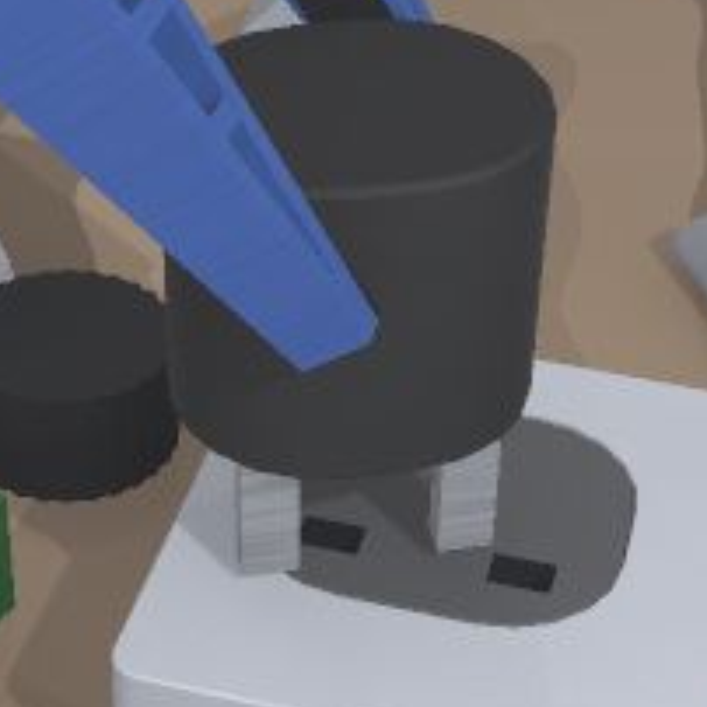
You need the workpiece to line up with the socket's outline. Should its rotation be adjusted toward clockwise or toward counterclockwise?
It should be adjusted toward clockwise.
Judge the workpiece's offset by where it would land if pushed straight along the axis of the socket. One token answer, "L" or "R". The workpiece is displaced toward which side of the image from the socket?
L
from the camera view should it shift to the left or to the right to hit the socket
to the right
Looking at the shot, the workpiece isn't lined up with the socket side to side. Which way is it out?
Left
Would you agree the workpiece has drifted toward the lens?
Yes
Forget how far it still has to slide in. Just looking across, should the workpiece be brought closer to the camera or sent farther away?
farther away
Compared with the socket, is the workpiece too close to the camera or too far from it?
Too close
